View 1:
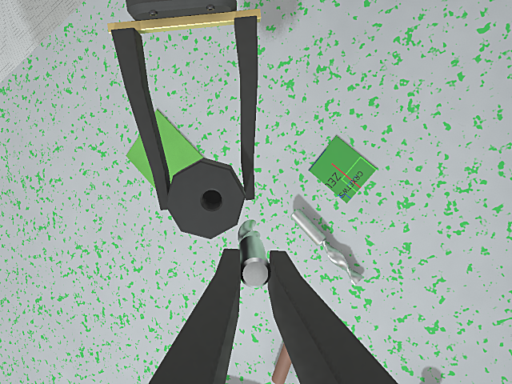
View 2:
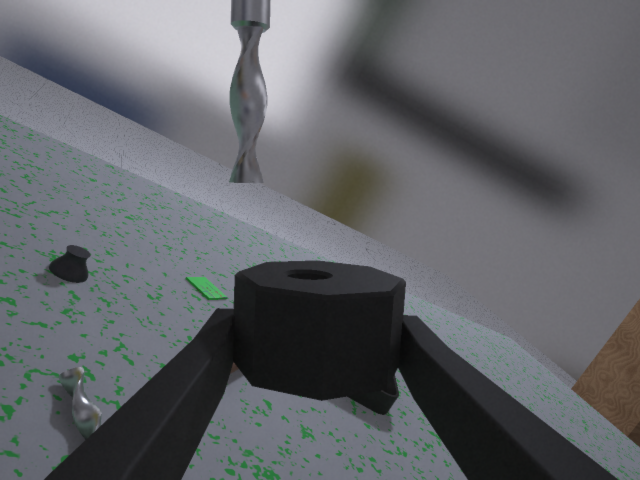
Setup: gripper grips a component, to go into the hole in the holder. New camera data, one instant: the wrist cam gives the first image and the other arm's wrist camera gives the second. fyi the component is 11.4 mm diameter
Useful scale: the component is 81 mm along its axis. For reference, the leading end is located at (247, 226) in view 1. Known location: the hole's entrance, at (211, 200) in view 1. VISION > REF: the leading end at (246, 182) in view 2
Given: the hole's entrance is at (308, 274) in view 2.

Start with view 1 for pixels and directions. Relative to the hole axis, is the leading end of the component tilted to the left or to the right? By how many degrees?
0 degrees
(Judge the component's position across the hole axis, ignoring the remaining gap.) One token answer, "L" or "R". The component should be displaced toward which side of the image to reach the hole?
L
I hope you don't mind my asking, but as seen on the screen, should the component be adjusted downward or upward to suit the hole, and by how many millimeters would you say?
Upward, 11.0 mm
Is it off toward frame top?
No
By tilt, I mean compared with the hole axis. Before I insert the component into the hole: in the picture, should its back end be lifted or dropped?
Dropped
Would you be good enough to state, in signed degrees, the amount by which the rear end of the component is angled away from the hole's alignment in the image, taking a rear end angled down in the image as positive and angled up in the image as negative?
-2°
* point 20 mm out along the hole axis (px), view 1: (209, 206)
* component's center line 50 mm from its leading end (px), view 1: (251, 250)
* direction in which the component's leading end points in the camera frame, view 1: [-0.06, -0.11, 0.99]
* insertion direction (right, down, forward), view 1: [-0.06, -0.15, 0.99]
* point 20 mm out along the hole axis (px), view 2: (311, 205)
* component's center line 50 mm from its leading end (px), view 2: (250, 10)
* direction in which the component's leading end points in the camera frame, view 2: [-0.05, 0.99, 0.16]
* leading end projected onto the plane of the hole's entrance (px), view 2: (243, 263)
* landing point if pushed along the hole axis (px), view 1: (246, 216)
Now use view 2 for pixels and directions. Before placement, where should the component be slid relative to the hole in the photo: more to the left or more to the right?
It should be slid more to the right.
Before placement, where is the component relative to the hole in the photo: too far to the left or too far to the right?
It's too far to the left.
